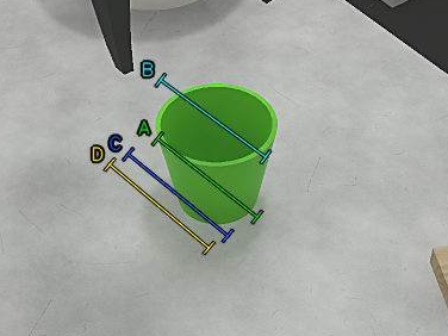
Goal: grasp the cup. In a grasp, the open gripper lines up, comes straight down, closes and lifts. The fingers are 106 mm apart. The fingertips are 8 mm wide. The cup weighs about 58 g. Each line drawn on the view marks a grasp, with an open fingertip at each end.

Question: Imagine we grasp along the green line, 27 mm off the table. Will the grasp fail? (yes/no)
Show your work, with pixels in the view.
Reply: Open fingertips: [157, 138] and [257, 216]
Way in: clear.
The fingers overlap it by 44 mm from their tips.
Width at the pads: 78 mm
Once gripped, the pads press on it head-on.
Weight: about 58 g
Center of mass: [217, 163], 11 mm horizontally from the middle of where it's gripped
The pads can hold that.
Answer: no
